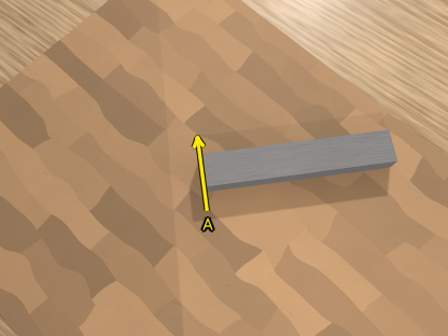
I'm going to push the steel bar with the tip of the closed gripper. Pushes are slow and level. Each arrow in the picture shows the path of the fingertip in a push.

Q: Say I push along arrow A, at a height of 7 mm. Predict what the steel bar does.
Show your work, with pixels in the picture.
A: The push goes from (206, 209) to (197, 137).
In the picture, it goes mostly up.
The center of mass is at (295, 161).
The push's line passes left of the center of mass.
Pushing up, left of the center of mass, turns it clockwise.
Answer: It slides, and turns clockwise by about 25° (seen from above).
